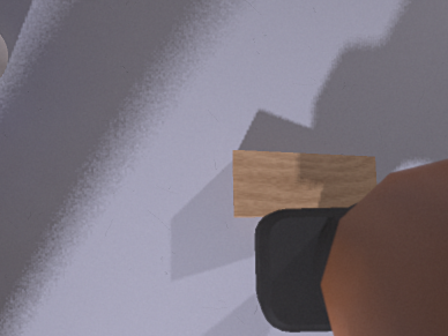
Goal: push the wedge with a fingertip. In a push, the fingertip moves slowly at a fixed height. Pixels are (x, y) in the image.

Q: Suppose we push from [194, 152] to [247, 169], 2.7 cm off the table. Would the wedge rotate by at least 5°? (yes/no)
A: no
